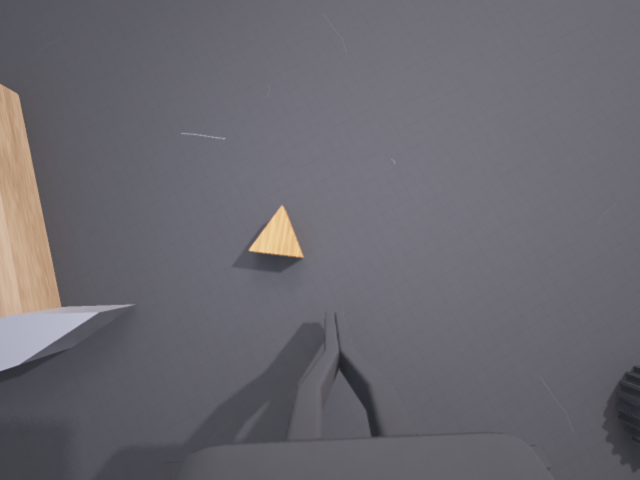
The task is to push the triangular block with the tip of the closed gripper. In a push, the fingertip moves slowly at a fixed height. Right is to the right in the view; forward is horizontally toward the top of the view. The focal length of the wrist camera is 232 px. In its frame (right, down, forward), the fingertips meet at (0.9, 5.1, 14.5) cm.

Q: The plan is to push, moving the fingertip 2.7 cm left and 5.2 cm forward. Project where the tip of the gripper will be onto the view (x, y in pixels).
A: (292, 239)

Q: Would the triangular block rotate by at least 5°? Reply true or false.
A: true

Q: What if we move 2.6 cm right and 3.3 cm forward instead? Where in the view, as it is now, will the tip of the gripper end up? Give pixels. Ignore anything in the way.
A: (374, 268)

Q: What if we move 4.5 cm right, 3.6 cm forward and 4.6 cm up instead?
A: (442, 262)
